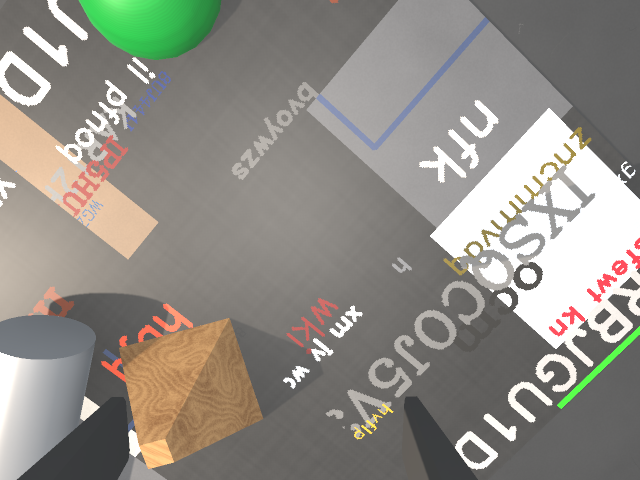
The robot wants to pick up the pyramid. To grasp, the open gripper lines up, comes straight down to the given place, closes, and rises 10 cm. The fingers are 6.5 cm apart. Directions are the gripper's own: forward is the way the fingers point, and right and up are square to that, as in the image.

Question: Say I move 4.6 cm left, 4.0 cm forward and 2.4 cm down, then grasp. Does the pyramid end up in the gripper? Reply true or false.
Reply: false

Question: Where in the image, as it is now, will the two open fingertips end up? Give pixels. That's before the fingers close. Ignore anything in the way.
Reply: (43, 419) and (239, 418)

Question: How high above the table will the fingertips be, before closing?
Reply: 4.6 cm

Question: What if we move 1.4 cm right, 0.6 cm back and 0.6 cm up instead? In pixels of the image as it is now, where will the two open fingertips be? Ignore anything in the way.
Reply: (180, 419) and (473, 418)

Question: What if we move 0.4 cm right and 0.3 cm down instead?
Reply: (145, 436) and (419, 435)

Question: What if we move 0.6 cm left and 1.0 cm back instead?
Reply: (79, 455) and (385, 454)

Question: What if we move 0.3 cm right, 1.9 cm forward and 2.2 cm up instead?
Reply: (163, 309) and (403, 310)

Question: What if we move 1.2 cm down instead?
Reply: (131, 472) and (400, 470)

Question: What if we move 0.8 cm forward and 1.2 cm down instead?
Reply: (144, 447) and (394, 446)

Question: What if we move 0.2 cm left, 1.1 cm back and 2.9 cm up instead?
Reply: (82, 329) and (410, 329)
